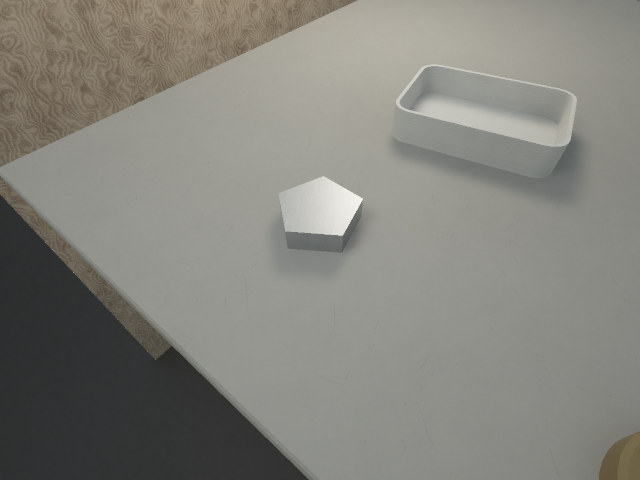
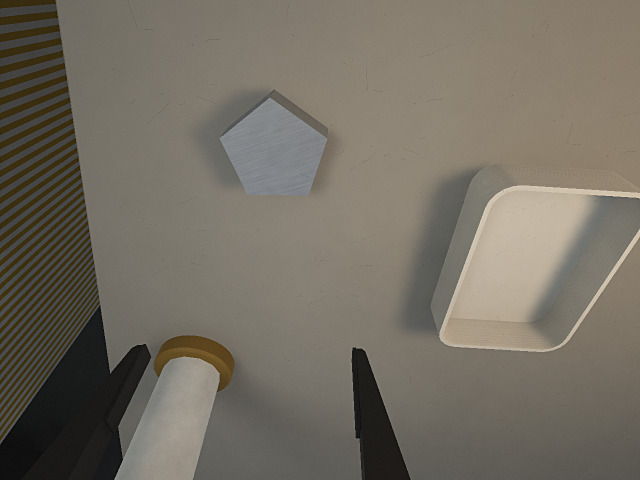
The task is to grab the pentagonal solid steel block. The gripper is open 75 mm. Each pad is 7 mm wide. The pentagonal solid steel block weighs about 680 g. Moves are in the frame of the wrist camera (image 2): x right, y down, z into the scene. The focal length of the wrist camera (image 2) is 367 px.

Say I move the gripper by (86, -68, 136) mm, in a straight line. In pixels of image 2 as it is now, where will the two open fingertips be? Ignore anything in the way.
(350, 204) and (452, 204)

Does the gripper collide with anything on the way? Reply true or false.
false
